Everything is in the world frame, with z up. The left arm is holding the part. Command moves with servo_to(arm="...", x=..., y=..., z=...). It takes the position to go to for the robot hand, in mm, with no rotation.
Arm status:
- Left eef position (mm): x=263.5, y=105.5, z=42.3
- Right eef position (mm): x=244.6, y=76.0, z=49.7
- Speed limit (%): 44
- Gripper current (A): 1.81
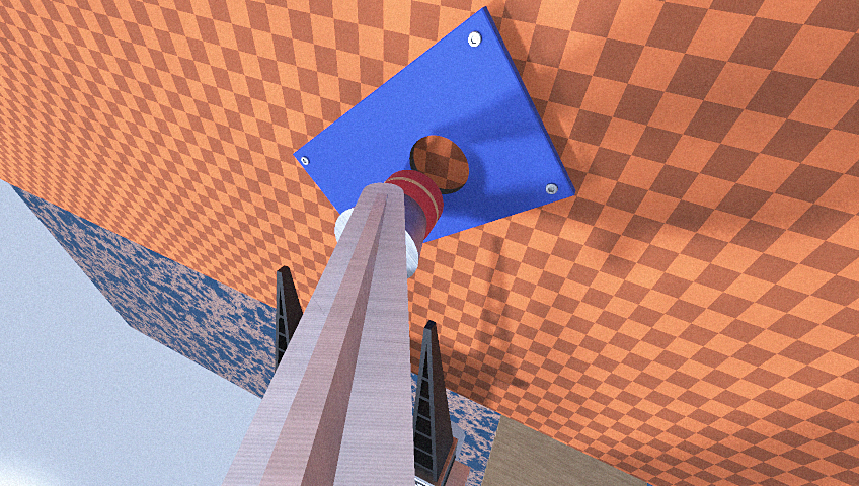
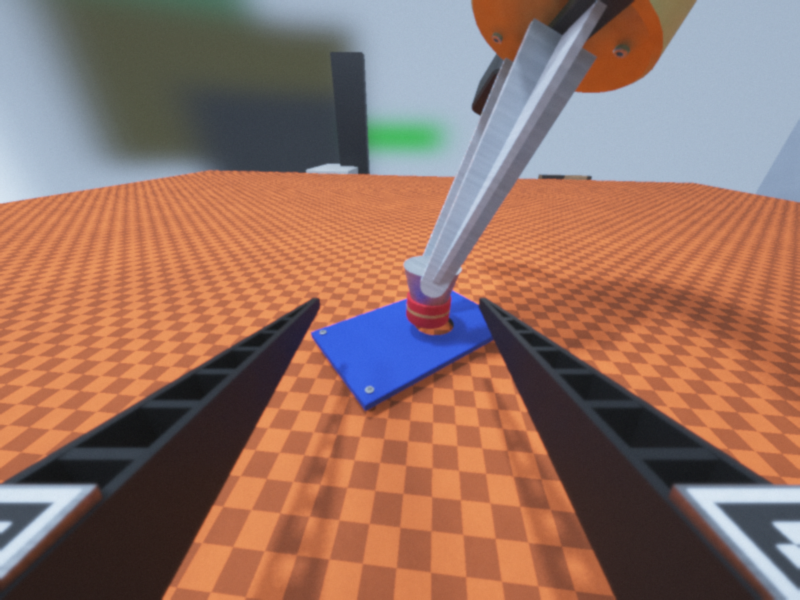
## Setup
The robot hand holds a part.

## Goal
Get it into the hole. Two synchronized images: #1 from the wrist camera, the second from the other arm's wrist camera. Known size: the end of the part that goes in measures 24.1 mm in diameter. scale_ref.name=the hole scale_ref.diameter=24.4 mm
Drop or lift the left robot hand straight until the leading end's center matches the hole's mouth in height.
servo_to(arm="left", x=263.5, y=105.5, z=32.0)

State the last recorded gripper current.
1.81 A

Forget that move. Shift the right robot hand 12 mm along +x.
servo_to(arm="right", x=256.6, y=76.0, z=49.7)
